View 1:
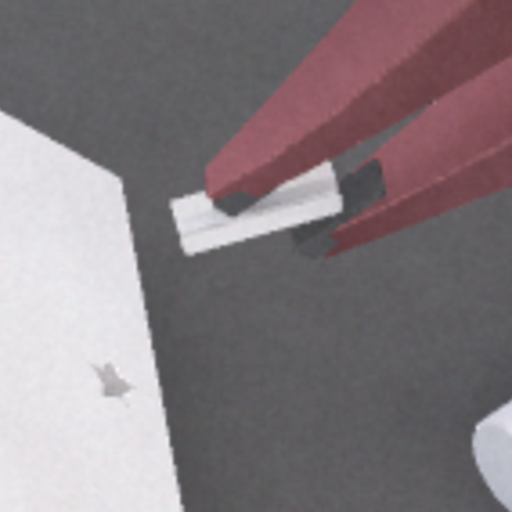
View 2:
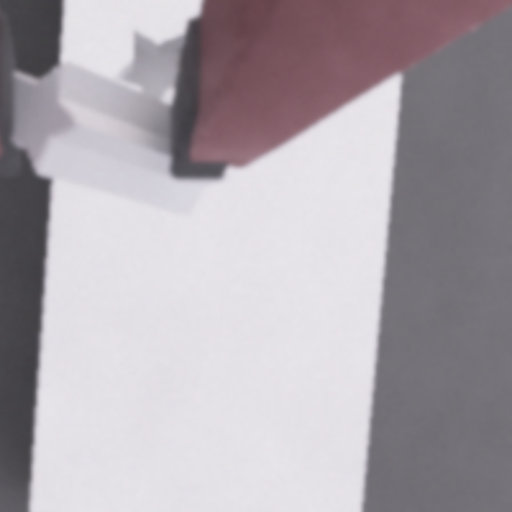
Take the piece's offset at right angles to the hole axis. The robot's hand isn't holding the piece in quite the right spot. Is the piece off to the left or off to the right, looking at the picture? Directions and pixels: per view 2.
It's off to the right.
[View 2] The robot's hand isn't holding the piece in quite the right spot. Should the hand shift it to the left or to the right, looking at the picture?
It should shift it to the left.
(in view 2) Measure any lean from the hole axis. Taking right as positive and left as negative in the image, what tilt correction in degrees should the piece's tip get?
-34.3°
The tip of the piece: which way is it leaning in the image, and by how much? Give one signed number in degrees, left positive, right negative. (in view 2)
-34.3°
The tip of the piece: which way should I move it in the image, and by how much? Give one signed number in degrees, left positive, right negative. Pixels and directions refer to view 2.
34.3°
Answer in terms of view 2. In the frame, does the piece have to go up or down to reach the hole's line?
It has to go up in the frame.
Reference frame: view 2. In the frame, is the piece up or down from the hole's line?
It's down from the line in the frame.
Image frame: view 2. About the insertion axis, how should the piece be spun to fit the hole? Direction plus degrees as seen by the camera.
CW 3.5°
